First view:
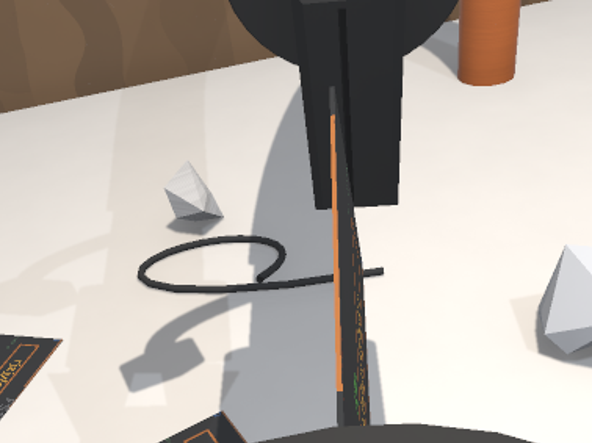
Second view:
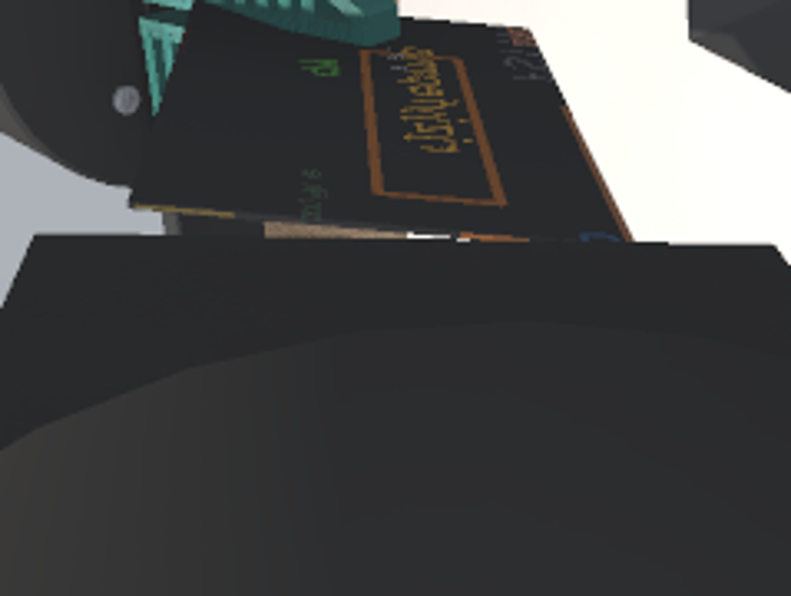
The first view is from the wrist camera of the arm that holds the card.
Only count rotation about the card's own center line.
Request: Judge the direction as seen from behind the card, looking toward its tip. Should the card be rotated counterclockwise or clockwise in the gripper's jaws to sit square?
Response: Clockwise
